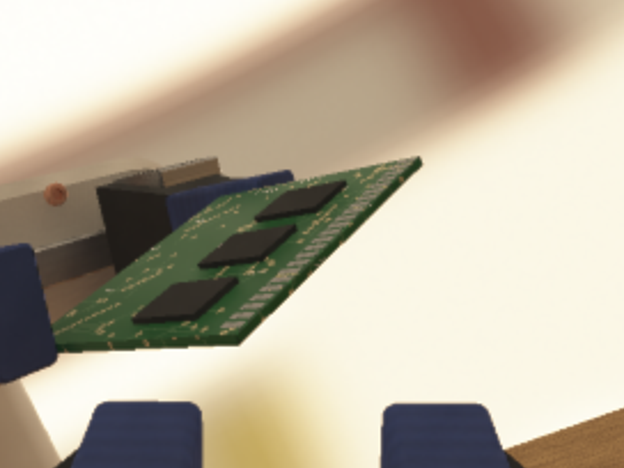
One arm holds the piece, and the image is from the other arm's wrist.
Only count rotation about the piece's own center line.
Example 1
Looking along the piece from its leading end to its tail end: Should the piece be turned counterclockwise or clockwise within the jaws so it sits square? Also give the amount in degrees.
16° clockwise

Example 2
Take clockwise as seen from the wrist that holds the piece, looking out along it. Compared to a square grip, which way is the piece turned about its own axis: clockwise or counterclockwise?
Clockwise

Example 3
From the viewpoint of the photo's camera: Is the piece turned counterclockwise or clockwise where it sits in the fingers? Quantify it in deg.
16° counterclockwise

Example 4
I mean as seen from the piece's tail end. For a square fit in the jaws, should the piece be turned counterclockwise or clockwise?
Counterclockwise
